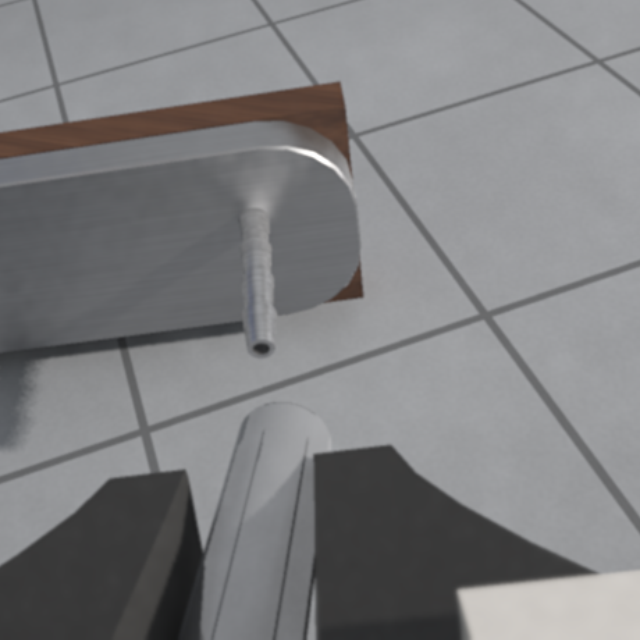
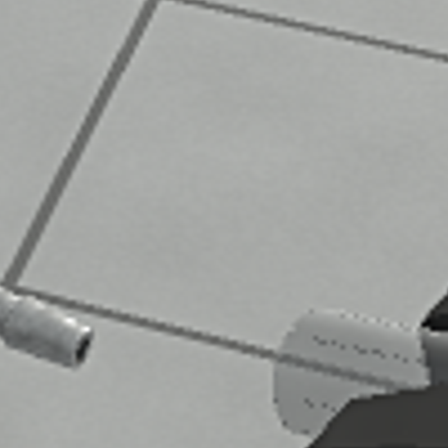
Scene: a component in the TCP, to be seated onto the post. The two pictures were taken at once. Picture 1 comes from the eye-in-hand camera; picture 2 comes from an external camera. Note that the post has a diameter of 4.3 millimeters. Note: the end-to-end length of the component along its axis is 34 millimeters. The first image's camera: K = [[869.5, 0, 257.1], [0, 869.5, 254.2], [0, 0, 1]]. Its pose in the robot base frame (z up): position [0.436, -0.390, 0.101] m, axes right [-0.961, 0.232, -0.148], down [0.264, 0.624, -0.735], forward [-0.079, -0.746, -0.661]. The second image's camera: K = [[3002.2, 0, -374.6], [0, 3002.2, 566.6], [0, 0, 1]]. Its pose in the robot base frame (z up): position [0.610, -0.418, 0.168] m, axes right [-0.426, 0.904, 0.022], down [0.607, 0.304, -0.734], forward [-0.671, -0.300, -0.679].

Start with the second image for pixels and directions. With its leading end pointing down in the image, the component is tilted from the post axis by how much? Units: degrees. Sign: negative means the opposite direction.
9
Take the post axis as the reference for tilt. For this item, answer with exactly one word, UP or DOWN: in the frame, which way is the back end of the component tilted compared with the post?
UP
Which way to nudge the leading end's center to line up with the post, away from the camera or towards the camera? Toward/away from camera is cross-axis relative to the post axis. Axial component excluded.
away
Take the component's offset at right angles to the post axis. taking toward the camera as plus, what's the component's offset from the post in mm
+1 mm
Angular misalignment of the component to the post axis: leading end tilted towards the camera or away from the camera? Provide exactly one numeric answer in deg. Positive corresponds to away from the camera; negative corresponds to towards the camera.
19
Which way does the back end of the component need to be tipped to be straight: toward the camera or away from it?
The back end needs to be tipped away from the camera.
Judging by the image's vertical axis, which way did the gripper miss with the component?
Up
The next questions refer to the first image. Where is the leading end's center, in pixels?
(284, 439)
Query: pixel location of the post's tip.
(261, 348)
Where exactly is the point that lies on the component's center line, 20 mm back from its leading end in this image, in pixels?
(253, 590)
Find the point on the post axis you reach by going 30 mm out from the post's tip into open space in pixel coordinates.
(274, 589)
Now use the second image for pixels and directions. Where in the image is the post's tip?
(82, 350)
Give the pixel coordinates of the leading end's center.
(308, 370)
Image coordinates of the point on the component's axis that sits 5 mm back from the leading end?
(366, 383)
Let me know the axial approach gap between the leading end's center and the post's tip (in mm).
17 mm
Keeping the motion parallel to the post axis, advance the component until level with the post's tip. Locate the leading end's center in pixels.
(106, 283)
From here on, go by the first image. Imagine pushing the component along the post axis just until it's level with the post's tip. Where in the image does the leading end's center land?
(275, 317)
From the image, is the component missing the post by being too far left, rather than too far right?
No
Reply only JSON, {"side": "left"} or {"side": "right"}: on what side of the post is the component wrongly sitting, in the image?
{"side": "right"}
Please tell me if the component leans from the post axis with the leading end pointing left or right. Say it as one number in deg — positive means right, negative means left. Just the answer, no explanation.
10
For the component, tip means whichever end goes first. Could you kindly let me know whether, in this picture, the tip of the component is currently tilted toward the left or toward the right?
The tip is tilted toward the right.
